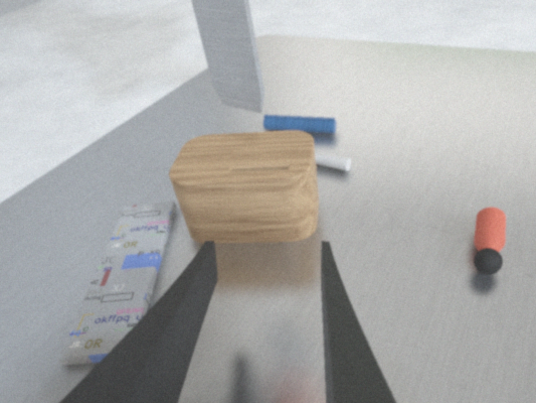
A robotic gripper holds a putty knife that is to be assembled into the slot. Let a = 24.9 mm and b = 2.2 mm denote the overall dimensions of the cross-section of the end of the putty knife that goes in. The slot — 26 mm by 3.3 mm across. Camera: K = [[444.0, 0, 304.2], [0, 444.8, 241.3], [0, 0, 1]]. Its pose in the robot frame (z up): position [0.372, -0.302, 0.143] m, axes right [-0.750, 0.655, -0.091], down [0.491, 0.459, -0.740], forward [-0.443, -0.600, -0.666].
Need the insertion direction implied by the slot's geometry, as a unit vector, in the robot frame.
[0.00, 0.00, -1.00]
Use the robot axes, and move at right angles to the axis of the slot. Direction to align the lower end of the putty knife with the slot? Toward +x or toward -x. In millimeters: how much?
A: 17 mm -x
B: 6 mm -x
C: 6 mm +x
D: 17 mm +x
B
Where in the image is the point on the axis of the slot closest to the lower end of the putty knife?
(245, 98)
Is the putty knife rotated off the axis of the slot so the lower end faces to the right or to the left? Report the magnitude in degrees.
right, 1.0°
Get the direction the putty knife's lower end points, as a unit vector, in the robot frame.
[-0.01, 0.02, -1.00]
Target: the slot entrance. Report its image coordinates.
(258, 167)
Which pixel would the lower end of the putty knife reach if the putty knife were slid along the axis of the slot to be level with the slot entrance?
(255, 178)
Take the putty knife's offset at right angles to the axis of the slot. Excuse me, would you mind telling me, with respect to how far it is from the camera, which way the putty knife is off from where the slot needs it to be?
Too near the camera
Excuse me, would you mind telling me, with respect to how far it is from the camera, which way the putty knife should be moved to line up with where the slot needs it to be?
Farther from the camera
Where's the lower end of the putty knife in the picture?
(242, 108)
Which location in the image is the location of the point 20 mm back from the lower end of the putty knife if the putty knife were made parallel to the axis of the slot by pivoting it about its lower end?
(231, 55)
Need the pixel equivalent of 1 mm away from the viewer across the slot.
1.2
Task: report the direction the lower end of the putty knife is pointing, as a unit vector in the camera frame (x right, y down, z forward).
[0.11, 0.75, 0.66]
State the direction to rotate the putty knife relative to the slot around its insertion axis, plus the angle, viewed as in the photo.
counterclockwise, 31.4°
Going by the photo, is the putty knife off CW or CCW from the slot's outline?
It's off 31.4° CW.
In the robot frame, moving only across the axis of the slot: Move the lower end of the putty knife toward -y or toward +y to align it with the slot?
-y
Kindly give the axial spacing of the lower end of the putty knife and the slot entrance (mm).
33 mm
